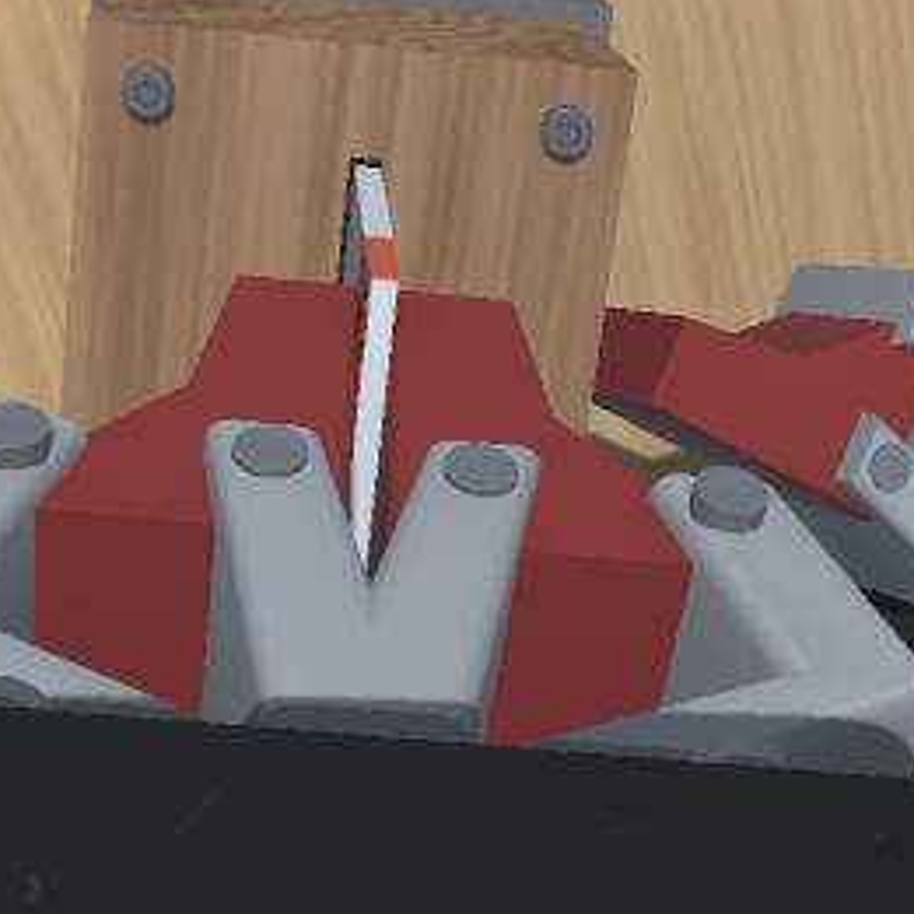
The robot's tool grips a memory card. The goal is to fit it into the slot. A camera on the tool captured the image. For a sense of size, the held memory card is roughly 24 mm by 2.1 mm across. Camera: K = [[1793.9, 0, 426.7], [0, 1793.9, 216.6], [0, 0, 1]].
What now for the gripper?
It's lined up and straight, so push it straight in.
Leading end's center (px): (352, 302)
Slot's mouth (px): (351, 298)
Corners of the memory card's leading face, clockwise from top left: (354, 165), (379, 167), (350, 434), (326, 432)
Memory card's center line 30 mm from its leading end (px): (365, 434)
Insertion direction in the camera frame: [-0.07, -0.26, 0.96]
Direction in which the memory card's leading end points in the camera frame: [-0.07, -0.26, 0.96]
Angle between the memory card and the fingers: 15 deg
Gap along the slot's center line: 2 mm
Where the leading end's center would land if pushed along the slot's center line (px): (352, 296)
